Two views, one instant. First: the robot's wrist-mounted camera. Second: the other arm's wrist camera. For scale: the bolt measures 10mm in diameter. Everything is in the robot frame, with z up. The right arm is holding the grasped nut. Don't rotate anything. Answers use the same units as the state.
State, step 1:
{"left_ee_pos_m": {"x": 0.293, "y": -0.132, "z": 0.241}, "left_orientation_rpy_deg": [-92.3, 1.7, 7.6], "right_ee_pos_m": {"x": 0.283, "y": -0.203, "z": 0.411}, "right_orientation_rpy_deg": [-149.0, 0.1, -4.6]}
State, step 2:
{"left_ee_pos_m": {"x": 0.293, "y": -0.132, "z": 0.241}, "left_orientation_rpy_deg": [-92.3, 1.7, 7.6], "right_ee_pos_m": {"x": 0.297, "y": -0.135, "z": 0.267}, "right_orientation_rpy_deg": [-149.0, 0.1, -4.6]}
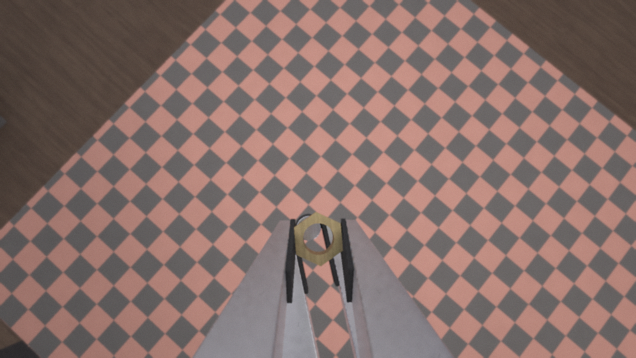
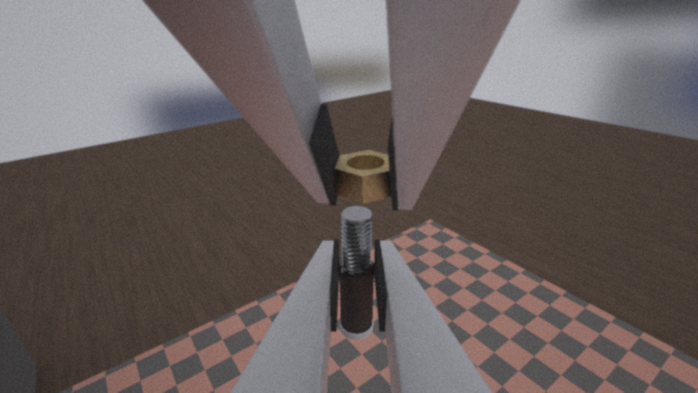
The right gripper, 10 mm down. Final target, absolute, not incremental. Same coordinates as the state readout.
{"x": 0.297, "y": -0.135, "z": 0.257}
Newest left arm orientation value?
[-92.3, 1.7, 7.6]
